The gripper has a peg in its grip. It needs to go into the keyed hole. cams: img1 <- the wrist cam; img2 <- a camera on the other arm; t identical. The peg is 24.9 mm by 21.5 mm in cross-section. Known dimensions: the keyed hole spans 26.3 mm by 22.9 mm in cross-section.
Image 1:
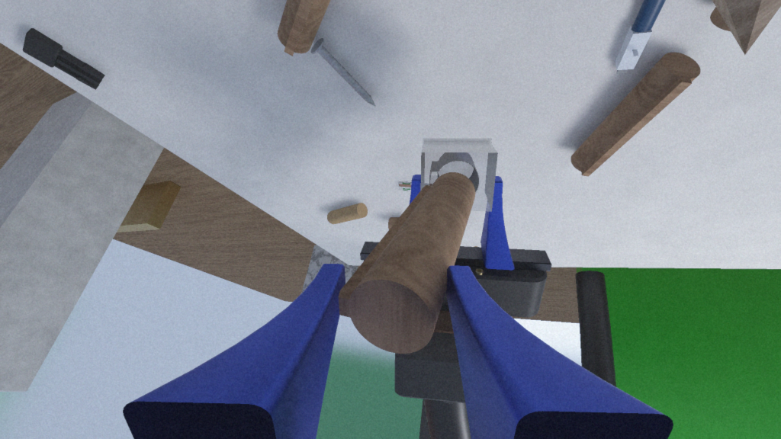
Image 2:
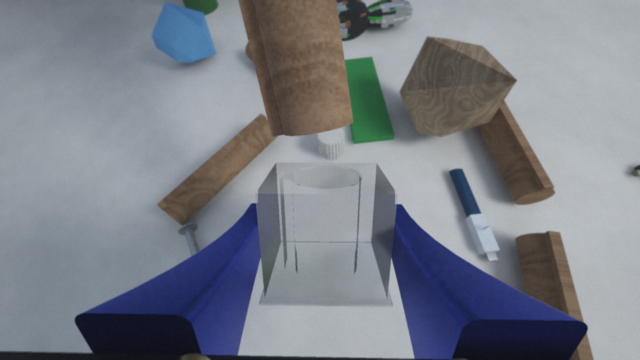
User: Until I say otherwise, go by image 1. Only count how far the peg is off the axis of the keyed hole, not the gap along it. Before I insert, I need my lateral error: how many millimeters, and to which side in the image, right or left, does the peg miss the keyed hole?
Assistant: 2.6 mm, left
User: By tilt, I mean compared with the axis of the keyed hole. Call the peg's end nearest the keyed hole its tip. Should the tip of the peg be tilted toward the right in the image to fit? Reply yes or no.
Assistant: no
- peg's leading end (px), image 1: x=453, y=193
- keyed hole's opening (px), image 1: x=457, y=182
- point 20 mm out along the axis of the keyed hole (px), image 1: x=458, y=194
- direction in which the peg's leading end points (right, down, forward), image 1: [0.33, -0.38, 0.87]
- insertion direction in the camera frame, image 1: [0.15, -0.39, 0.91]
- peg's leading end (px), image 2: x=318, y=127
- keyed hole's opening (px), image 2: x=326, y=175
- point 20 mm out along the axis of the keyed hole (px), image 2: x=326, y=113
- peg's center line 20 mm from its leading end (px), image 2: x=305, y=56
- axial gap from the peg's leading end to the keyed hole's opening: 16.0 mm
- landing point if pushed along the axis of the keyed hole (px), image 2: x=318, y=176
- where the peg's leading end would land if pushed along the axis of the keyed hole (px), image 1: x=452, y=184
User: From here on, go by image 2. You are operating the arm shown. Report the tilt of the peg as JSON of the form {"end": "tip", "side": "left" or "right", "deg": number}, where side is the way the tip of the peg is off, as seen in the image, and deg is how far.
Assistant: {"end": "tip", "side": "right", "deg": 10}
